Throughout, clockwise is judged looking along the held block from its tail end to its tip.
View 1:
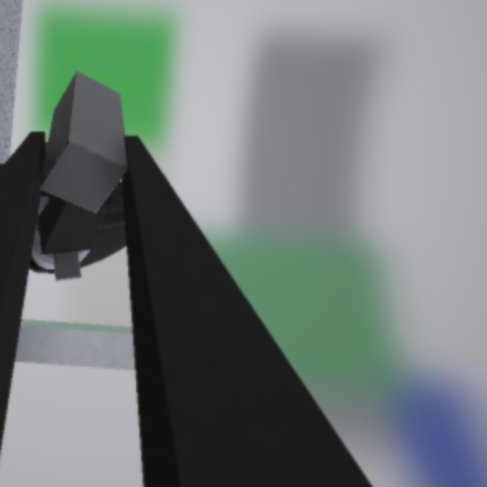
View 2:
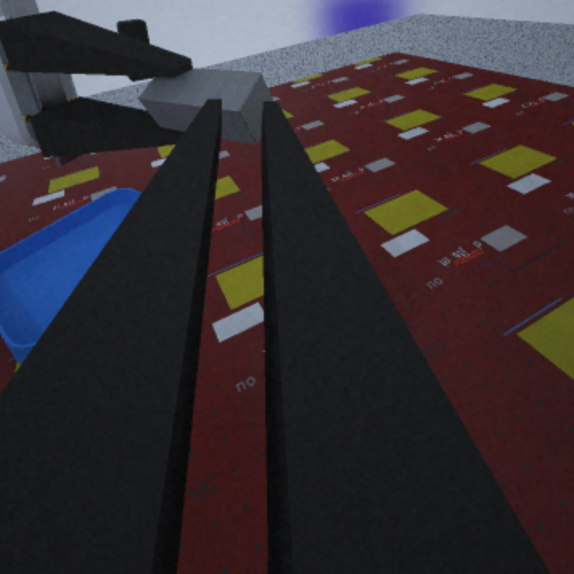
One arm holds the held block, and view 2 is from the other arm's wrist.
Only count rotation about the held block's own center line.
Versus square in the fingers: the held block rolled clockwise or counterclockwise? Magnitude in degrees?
clockwise, 27°
